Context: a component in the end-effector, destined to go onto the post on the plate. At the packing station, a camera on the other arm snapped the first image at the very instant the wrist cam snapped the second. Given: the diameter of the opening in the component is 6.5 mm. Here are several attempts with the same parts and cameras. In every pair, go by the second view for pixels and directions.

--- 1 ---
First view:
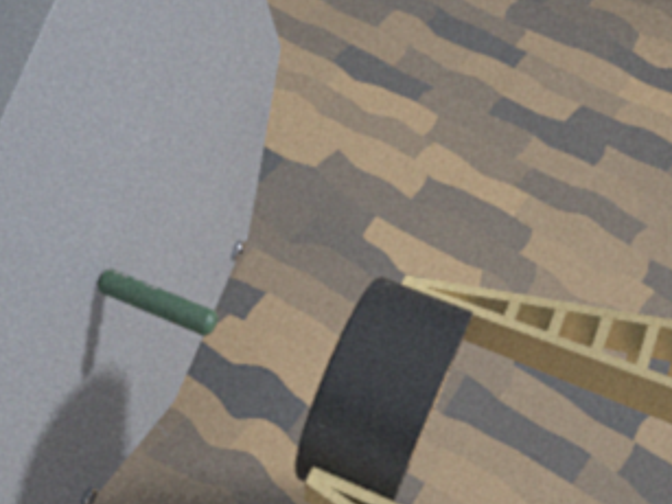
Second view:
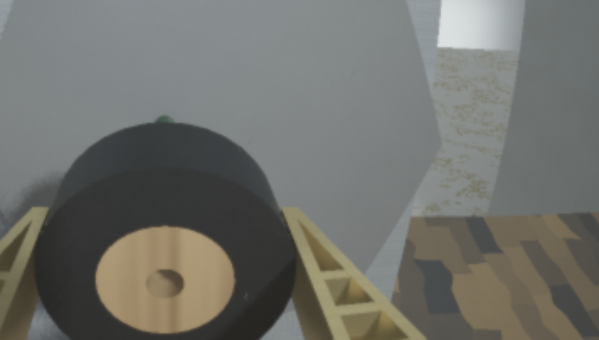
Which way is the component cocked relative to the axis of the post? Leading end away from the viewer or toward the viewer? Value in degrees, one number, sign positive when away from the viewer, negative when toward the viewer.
0
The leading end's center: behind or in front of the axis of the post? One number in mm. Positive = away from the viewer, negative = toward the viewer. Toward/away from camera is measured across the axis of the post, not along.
0.2
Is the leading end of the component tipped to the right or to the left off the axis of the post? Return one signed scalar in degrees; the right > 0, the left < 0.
0
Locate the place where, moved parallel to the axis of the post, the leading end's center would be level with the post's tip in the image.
[165, 163]

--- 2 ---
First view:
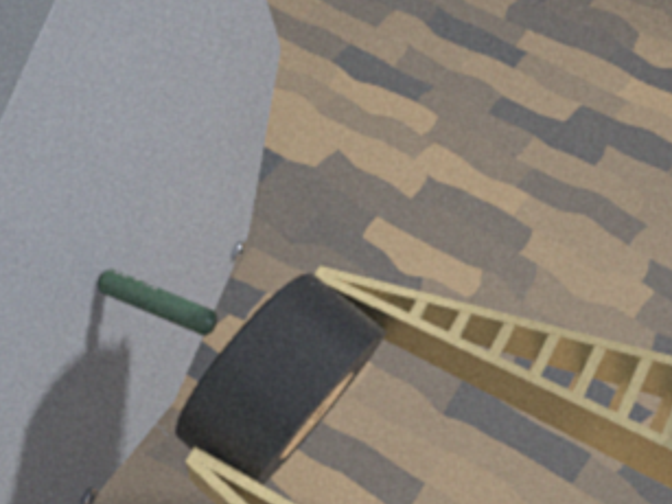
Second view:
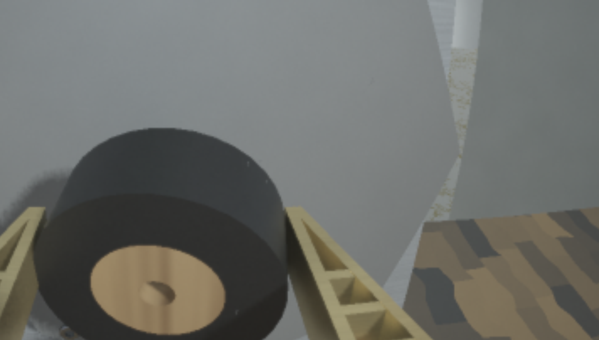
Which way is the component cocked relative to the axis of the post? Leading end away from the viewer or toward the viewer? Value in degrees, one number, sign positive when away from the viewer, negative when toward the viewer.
-7
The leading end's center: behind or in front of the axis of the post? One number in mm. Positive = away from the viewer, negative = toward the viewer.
1.5
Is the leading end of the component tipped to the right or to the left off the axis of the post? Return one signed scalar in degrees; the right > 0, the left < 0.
16
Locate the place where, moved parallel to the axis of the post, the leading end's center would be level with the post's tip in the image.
[168, 200]

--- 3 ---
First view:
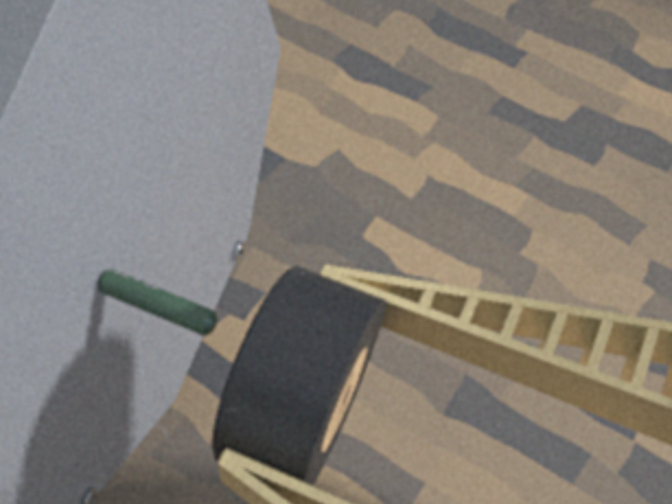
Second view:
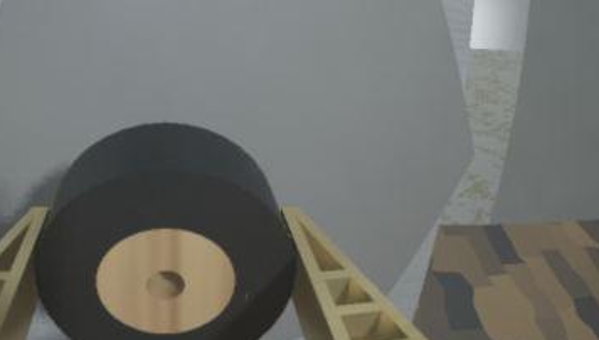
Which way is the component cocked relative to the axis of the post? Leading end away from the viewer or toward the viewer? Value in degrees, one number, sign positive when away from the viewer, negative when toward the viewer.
-1
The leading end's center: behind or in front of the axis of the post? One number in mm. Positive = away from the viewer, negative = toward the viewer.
3.7
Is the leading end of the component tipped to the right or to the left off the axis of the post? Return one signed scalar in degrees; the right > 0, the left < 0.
-1
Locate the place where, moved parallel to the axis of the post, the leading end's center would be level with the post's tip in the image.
[164, 196]
